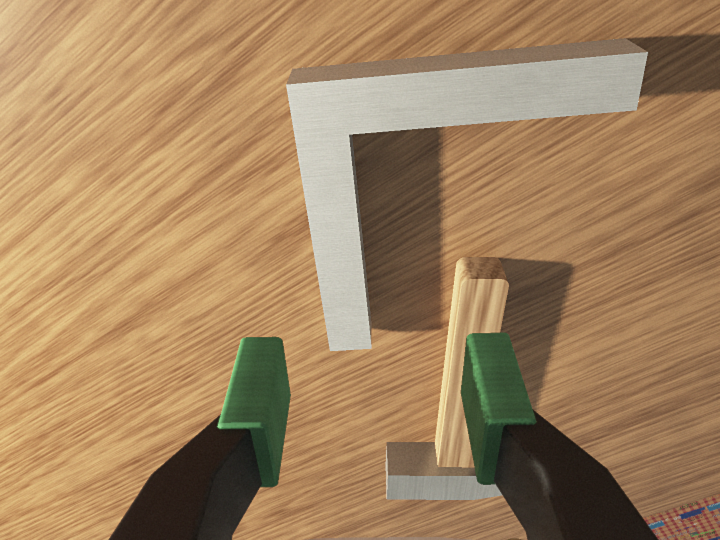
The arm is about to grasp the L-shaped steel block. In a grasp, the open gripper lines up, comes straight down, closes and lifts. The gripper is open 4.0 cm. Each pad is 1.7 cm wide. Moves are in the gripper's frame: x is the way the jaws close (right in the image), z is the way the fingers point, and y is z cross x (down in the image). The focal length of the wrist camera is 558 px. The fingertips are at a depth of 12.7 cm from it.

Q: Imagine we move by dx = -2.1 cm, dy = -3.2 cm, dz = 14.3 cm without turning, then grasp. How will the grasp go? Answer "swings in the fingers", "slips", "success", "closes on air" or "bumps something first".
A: bumps something first
